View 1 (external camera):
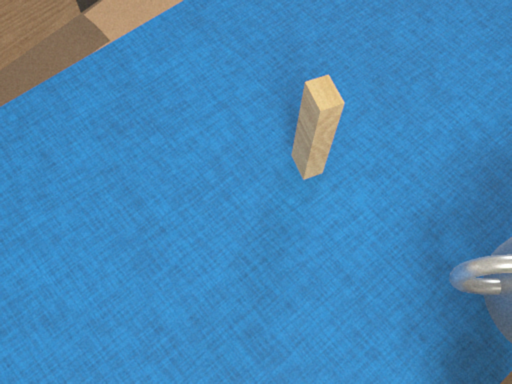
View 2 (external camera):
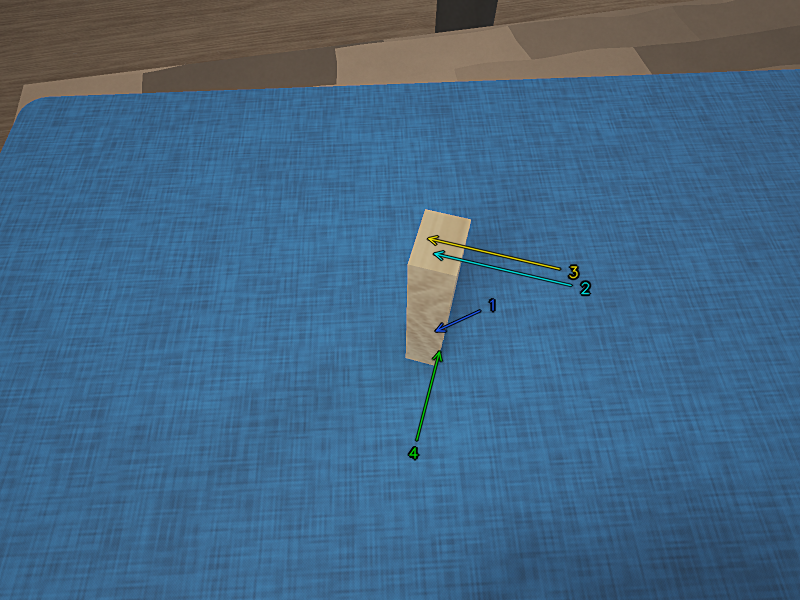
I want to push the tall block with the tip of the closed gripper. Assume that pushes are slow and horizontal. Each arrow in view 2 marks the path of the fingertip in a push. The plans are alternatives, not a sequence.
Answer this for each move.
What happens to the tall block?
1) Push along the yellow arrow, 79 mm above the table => It starts to tip over.
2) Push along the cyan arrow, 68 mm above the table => It starts to tip over.
